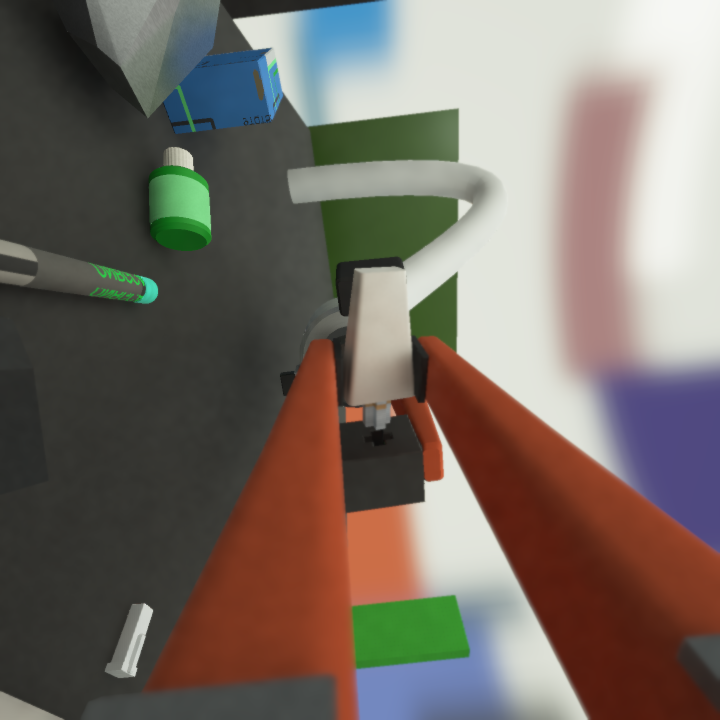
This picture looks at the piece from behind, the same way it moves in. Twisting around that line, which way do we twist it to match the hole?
Clockwise.

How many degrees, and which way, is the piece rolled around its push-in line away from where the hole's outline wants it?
13° counterclockwise.

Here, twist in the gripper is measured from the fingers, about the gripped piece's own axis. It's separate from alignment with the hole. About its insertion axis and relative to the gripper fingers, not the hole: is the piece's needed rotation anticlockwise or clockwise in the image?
clockwise

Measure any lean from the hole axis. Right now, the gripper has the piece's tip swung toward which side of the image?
Left
